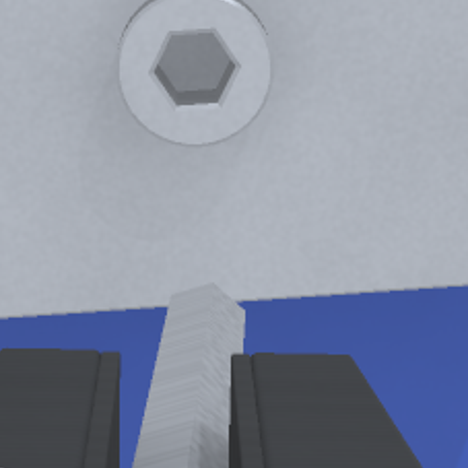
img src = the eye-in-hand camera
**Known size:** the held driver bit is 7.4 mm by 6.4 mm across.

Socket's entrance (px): (194, 70)
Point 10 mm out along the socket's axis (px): (195, 86)
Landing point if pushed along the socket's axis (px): (200, 241)
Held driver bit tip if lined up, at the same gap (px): (196, 117)
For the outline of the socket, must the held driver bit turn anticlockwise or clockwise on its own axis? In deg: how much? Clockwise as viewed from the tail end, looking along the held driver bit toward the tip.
Clockwise, 14 degrees
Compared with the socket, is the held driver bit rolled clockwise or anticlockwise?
Anticlockwise
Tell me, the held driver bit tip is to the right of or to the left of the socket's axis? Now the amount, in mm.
Right, 0.7 mm
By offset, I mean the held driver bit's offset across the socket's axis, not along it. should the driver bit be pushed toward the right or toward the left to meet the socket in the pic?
toward the left
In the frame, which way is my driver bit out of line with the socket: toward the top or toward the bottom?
bottom
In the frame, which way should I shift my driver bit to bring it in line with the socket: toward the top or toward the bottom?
top
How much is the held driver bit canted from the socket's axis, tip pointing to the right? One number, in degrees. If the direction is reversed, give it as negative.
3
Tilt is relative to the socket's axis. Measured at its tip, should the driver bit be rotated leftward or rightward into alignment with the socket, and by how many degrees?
Leftward, 3°
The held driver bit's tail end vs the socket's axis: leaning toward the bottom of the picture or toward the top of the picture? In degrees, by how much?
0 degrees
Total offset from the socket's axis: 17.6 mm
